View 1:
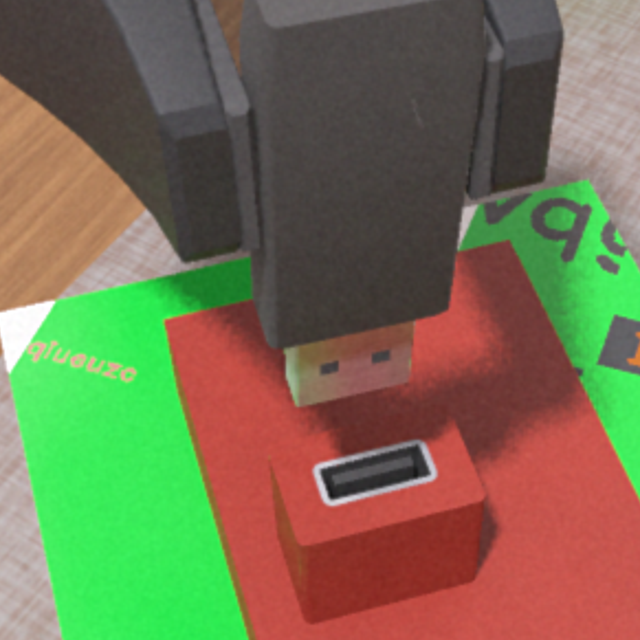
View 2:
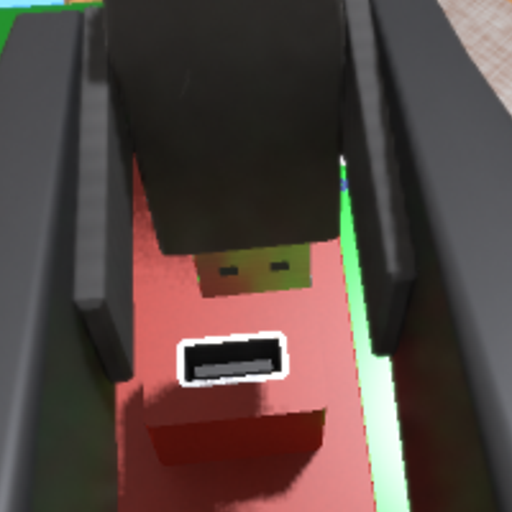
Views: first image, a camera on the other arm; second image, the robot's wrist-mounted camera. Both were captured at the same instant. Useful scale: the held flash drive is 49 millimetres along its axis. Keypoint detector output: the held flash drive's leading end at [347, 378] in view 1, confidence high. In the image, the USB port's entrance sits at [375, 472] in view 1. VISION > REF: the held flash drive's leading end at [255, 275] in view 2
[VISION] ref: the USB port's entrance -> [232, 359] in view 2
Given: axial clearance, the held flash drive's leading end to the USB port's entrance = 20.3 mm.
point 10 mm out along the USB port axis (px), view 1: [374, 419]
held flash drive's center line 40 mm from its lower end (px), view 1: [360, 74]
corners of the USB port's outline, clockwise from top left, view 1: [318, 469], [419, 444], [431, 475], [329, 501]
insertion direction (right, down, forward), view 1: [0.03, 0.56, 0.83]
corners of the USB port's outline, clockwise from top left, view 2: [183, 345], [280, 336], [283, 372], [184, 382]
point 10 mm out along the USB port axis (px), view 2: [229, 329]
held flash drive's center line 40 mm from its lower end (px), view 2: [227, 31]
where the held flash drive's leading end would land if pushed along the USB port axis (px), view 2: [259, 343]
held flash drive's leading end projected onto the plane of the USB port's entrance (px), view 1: [350, 491]

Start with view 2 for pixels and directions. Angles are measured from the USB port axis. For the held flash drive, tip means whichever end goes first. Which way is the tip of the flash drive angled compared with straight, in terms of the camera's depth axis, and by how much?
Toward the camera, 4°

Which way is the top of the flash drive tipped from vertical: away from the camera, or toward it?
away

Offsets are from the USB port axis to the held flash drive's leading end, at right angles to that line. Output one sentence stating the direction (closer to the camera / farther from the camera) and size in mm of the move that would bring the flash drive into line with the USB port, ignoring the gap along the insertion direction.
Move it 1.7 mm closer to the camera.

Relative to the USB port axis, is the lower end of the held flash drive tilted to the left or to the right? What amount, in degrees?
right, 1°
